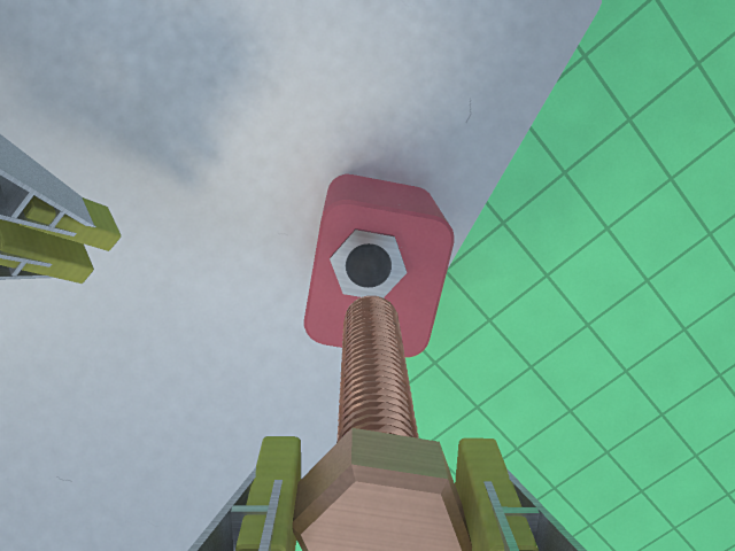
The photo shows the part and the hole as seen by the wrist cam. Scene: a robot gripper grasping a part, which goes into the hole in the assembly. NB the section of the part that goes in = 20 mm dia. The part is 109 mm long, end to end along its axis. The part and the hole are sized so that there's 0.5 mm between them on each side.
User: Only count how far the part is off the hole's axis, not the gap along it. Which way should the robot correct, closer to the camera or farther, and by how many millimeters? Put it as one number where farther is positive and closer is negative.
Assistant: -2 mm
